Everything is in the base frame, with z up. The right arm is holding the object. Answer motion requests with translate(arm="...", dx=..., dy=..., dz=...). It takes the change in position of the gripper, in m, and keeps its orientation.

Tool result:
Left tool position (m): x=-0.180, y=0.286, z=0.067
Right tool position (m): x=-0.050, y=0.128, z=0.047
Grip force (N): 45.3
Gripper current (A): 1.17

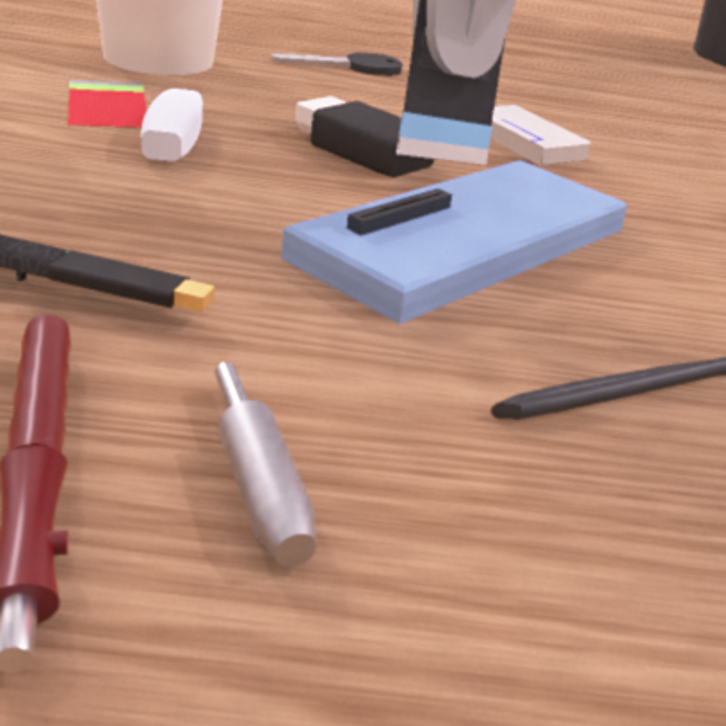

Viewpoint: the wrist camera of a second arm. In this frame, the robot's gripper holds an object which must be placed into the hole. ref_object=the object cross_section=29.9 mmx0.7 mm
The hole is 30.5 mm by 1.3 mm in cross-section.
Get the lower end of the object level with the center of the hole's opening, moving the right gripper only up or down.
translate(arm="right", dx=0.000, dy=0.000, dz=-0.013)
